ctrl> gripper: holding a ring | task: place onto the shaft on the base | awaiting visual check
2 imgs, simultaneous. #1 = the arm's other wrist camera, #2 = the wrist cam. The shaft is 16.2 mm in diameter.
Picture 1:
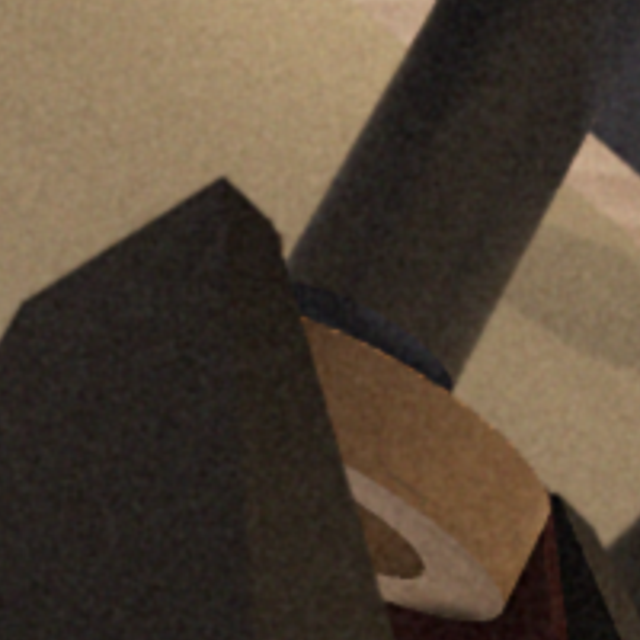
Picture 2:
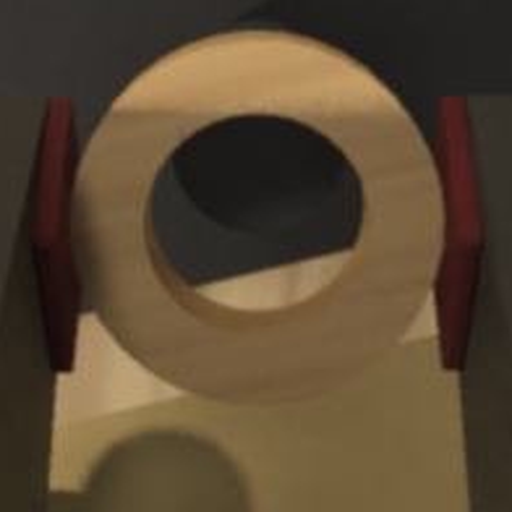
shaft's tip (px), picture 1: (357, 344)
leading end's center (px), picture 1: (357, 418)
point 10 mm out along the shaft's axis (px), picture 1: (296, 455)
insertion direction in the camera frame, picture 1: [0.46, -0.82, 0.34]
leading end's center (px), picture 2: (257, 205)
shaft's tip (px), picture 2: (258, 147)
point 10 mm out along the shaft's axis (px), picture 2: (258, 167)
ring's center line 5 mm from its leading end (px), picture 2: (257, 217)
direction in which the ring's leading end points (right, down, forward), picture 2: [-0.02, -0.13, 0.99]
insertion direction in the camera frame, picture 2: [-0.02, -0.13, 0.99]
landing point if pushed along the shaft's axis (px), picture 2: (257, 192)
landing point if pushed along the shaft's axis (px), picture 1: (395, 348)
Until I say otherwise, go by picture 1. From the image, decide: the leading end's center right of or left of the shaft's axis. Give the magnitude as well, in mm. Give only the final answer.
right, 3 mm
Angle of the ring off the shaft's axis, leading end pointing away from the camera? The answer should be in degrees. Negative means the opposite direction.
0
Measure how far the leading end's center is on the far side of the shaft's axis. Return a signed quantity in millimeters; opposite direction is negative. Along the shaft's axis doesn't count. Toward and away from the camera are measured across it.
-3
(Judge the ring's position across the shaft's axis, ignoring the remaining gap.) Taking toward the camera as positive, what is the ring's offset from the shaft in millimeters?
3 mm
